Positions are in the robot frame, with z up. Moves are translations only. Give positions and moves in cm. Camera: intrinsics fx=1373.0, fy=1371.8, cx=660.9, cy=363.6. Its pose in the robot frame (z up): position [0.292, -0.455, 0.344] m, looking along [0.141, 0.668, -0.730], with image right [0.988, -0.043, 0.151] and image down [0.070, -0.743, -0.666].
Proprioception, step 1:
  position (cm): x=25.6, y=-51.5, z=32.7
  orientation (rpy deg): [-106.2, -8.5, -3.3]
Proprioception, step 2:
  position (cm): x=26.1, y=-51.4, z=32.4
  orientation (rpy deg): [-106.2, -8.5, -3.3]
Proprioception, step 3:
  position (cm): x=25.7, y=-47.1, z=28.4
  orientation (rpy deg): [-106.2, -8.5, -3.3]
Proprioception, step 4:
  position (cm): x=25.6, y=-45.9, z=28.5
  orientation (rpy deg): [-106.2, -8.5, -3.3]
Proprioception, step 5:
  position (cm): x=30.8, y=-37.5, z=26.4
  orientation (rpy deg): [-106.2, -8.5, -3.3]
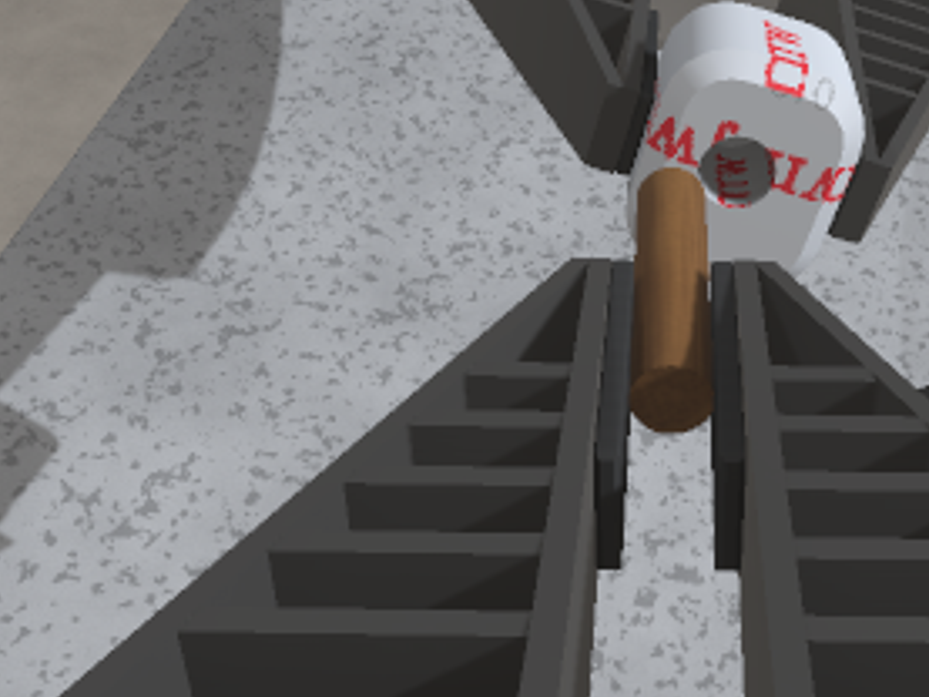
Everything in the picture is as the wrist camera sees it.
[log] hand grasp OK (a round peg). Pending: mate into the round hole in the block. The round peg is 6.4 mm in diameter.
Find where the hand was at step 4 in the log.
x=25.6, y=-45.9, z=28.5
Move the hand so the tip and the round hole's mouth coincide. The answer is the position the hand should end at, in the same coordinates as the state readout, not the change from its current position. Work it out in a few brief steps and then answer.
Now at x=30.8, y=-37.5, z=26.4
Move by x=0.9, y=1.3, z=-0.7
x: 30.8 + 0.9 = 31.7
y: -37.5 + 1.3 = -36.2
z: 26.4 - 0.7 = 25.7
Answer: x=31.7, y=-36.2, z=25.7
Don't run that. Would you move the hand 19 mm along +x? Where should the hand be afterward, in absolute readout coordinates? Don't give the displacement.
x=32.7, y=-37.5, z=26.4
